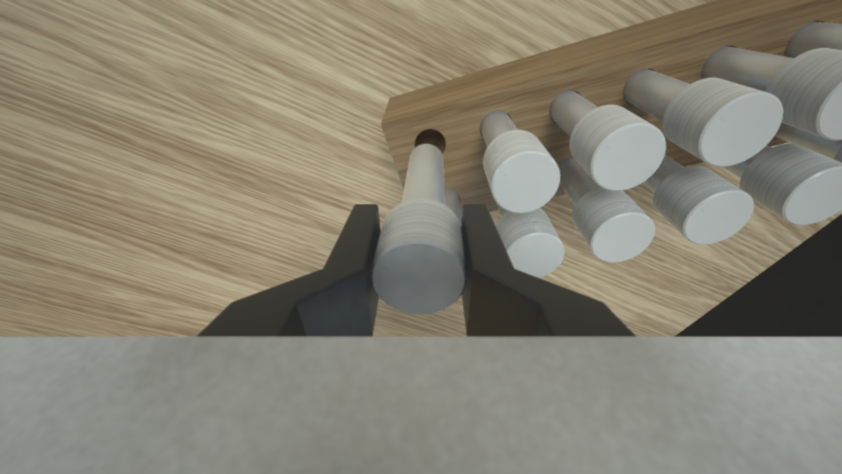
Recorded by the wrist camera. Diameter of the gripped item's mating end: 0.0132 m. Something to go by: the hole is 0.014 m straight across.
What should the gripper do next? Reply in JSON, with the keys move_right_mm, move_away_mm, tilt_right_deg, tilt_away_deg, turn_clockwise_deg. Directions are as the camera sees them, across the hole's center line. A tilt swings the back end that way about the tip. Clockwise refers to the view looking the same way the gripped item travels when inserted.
{"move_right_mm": 1.7, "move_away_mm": 2.0, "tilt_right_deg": 1, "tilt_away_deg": 2, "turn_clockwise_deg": 0}
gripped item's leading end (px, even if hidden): (426, 159)
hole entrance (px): (430, 144)
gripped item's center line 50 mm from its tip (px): (422, 224)
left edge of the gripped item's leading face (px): (412, 159)
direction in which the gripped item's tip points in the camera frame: [0.02, -0.55, 0.83]
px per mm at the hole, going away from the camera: 2.2
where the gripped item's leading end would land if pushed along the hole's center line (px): (426, 140)
